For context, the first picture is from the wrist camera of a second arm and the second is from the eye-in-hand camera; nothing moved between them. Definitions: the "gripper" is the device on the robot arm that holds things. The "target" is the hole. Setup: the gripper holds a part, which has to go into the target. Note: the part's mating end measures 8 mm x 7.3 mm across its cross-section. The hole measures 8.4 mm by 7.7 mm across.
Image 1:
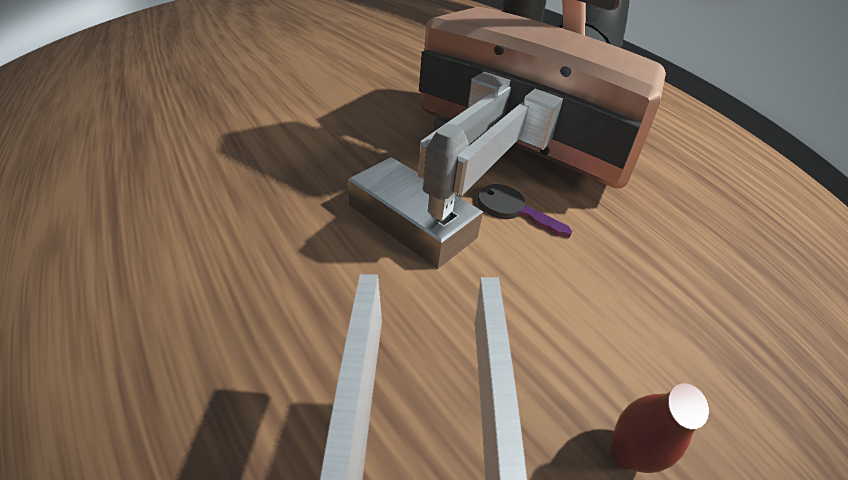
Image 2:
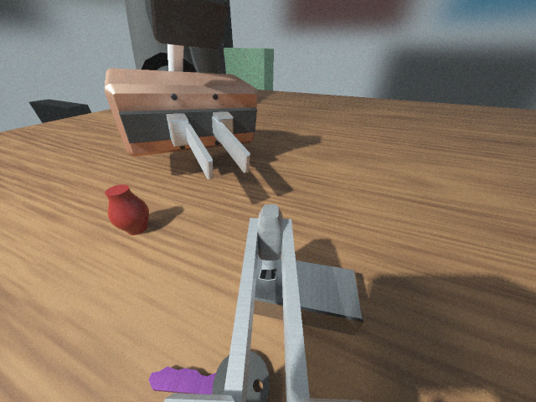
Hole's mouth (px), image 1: (443, 215)
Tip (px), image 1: (439, 212)
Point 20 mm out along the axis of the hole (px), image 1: (449, 174)
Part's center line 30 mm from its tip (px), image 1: (447, 144)
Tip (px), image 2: (269, 263)
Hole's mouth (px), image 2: (268, 272)
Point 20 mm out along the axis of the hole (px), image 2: (268, 247)
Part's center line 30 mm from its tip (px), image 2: (270, 221)
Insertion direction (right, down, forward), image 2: [-0.01, 0.80, 0.60]
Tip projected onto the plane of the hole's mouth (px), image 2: (269, 267)
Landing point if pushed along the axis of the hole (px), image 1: (438, 219)
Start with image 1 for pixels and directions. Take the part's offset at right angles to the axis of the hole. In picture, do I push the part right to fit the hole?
Yes
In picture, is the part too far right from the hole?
No
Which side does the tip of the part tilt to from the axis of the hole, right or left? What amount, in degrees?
0°
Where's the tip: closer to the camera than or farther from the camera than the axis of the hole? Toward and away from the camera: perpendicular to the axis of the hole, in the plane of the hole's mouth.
Closer
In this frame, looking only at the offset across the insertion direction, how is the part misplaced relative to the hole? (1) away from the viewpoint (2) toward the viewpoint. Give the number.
2
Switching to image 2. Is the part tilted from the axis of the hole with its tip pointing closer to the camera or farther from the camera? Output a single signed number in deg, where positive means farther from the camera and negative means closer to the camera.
0
